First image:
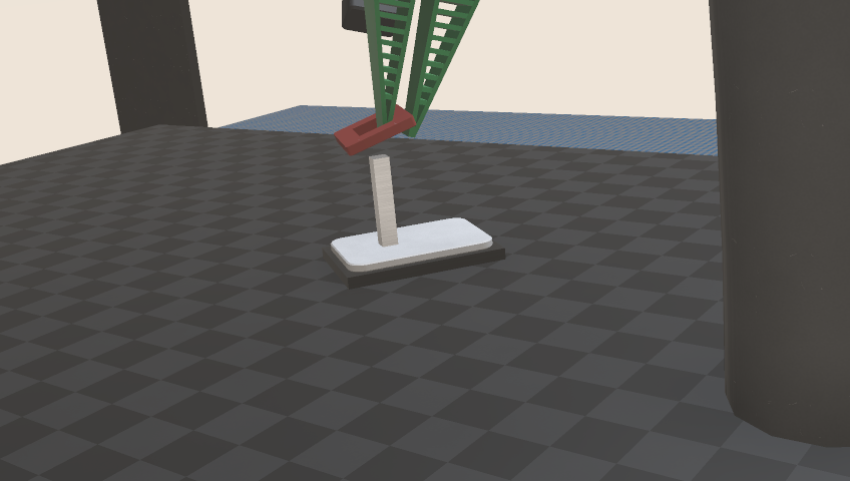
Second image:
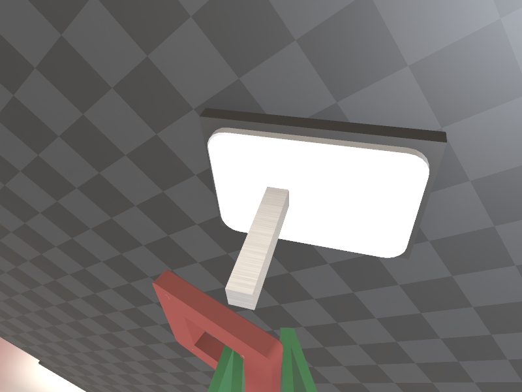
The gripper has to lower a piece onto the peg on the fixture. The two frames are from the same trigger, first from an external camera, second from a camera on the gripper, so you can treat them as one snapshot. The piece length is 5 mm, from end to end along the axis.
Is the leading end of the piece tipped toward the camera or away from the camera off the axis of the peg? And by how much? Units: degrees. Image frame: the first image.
Away, 5°
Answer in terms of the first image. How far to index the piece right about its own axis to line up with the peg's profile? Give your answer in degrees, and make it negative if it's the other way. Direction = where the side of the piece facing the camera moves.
3
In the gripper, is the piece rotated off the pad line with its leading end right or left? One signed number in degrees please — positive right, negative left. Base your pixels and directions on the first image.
34
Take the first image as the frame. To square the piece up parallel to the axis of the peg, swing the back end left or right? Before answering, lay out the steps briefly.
Leading end at (375, 133)
10 mm back along its center line: (368, 116)
If it were straight, that would be at (373, 115)
The difference has a component of 5.4 px left
At about 1.88 px/mm, that's 5.4 / 1.88 = 2.9 mm
Its back end leans asin(2.9 / 10) = 17° that way, so its leading end points right
=> Right
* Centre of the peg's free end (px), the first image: (378, 156)
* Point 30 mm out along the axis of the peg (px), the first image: (372, 101)
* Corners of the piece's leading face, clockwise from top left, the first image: (336, 141), (399, 112), (417, 125), (350, 156)
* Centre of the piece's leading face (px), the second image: (226, 334)
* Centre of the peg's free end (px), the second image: (239, 299)
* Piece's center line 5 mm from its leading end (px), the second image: (215, 348)
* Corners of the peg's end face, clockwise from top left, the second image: (225, 288), (252, 294), (254, 310), (228, 304)
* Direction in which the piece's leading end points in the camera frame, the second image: [0.55, -0.60, 0.58]
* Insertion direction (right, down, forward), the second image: [0.28, -0.66, 0.69]
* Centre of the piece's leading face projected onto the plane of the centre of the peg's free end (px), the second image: (239, 298)
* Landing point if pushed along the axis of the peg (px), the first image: (378, 156)
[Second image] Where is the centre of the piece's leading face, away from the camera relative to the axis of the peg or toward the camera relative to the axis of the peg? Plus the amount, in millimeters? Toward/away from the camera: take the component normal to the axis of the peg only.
Toward, 0.9 mm
